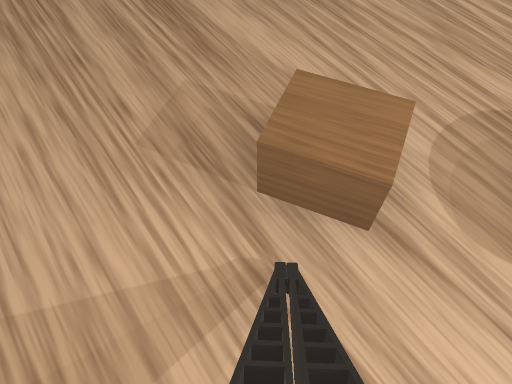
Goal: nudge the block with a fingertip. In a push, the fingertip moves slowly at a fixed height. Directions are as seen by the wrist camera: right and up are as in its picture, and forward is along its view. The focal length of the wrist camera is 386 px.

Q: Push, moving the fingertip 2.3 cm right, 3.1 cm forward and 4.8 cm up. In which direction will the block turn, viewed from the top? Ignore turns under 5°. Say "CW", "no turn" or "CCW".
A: no turn

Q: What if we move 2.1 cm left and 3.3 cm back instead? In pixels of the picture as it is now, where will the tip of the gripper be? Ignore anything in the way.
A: [238, 286]

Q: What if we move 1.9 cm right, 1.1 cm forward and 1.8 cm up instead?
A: [321, 230]

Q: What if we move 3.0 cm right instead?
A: [347, 269]
